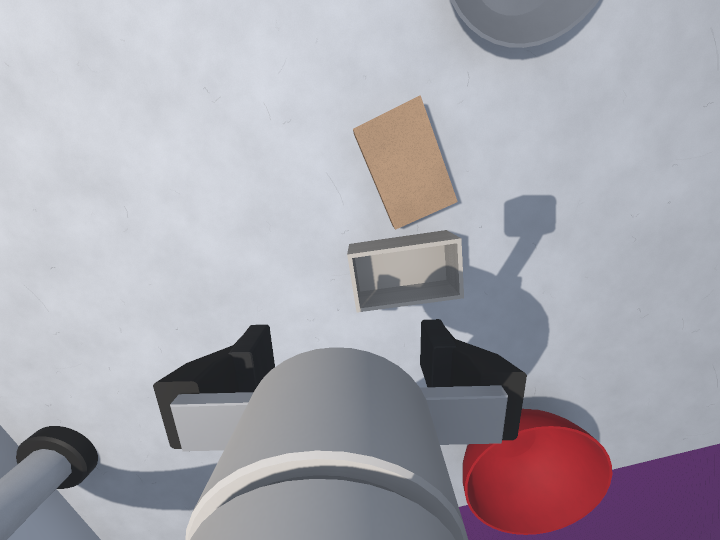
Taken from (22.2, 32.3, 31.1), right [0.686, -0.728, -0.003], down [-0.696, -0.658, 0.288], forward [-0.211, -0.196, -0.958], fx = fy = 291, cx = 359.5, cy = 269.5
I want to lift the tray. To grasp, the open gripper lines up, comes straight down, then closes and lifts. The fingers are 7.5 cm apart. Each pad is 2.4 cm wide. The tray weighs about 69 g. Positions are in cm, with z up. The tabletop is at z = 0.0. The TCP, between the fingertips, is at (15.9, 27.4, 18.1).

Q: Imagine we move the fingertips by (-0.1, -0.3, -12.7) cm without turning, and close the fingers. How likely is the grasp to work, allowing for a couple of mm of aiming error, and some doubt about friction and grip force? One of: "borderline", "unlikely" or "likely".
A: unlikely

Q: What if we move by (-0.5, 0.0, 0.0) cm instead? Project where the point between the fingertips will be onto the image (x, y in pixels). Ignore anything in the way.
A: (340, 351)

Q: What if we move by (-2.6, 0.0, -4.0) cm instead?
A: (322, 337)
